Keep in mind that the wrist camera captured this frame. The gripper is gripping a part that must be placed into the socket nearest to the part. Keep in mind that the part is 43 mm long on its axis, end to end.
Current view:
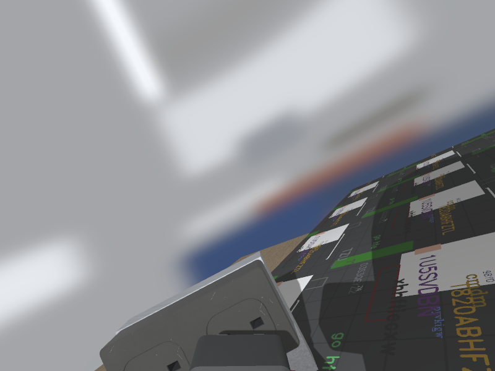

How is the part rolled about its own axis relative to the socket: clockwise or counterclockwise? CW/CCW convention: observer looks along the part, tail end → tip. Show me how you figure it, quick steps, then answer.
Across its tip, its midline runs from [217, 337] to [264, 336]
Matched to the socket, that would run from [219, 348] to [261, 326]
So it's rolled about 27° clockwise
Final answer: clockwise

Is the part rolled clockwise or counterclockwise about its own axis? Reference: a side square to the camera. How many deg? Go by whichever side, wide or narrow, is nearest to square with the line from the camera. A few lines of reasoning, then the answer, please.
Across its tip, its midline runs from [217, 337] to [264, 336]
Square to the camera, that would run from [217, 337] to [264, 337]
So it's rolled about 1° counterclockwise
Final answer: counterclockwise, 1°

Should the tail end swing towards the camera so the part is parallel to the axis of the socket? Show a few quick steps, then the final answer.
If it were straight, the part would be seen about 27° from end-on
It's seen about 31° from end-on
Its tail end leans 31 - 27 = 4° away from the camera, so its tip points towards the camera
Final answer: yes

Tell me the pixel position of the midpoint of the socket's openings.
[241, 331]

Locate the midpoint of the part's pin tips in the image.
[240, 337]

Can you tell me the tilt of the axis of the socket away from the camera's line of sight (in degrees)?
26°

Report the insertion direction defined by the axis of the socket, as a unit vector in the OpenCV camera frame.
[0.02, 0.07, 1.00]

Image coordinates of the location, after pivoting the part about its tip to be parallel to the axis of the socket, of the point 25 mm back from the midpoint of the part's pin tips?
[238, 362]

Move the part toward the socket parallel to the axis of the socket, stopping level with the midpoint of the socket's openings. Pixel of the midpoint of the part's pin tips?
[241, 331]

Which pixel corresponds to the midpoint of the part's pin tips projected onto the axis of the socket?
[240, 337]

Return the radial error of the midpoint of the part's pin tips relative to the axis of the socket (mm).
0.2 mm
